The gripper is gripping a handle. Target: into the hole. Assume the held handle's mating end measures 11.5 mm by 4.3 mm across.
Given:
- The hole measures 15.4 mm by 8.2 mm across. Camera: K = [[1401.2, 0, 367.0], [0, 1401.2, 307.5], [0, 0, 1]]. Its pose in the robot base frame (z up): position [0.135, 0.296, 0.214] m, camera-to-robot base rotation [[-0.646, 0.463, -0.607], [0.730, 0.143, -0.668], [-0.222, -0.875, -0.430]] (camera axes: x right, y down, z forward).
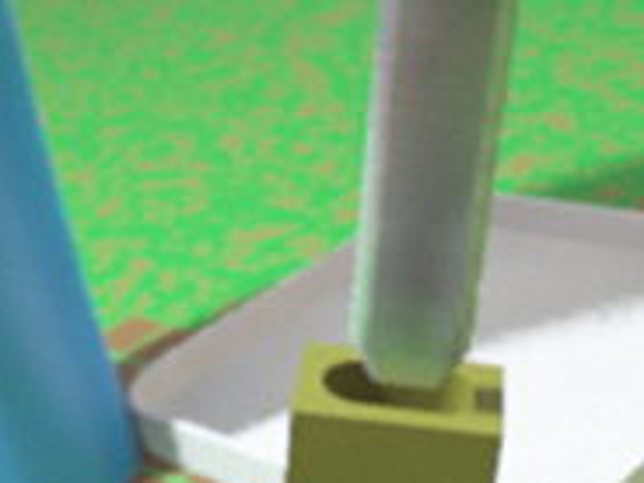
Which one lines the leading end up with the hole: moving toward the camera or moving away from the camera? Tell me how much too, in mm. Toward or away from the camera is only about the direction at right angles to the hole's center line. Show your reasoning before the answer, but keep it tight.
Leading end at (406, 378), hole at (401, 386)
Gap along the axis ≈ 2.0 mm
Pushed straight in, it lands at (404, 396)
Its miss has a component of 9.2 px toward the camera
Scale that way ≈ 5.49 px/mm
Offset = 9.2 / 5.49 = 1.7 mm
So: Away, 1.7 mm
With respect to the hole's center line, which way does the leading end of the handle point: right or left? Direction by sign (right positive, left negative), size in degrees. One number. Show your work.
Leading end at (406, 378)
30 mm back along its center line: (441, 77)
If it were straight, that would be at (442, 77)
The difference has a component of 1.2 px left
At about 11.81 px/mm, that's 1.2 / 11.81 = 0.1 mm
Its back end leans asin(0.1 / 30) = 0° that way
So: 0
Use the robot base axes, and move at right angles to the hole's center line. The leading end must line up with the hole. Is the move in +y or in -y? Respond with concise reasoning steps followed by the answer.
Move right ≈ -0.4 mm, along [-0.57, 0.76, -0.31]
Move away from the camera ≈ 1.7 mm, along [-0.81, -0.59, 0.02]
y: -0.4 × 0.76 + 1.7 × -0.59 = -1.3 mm
So: -y
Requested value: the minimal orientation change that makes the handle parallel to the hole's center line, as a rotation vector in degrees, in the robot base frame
[0, 0, 0]
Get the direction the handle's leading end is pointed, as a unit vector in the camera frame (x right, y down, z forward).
[-0.08, 0.88, 0.48]
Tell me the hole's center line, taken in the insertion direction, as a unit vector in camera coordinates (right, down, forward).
[-0.09, 0.87, 0.48]
